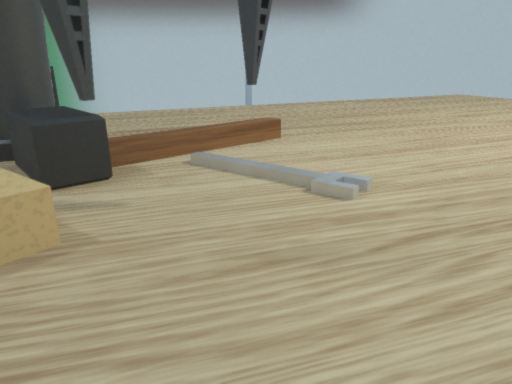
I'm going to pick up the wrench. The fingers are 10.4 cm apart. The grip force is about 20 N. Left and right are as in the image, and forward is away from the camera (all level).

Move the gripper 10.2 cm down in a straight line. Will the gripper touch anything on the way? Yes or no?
Yes
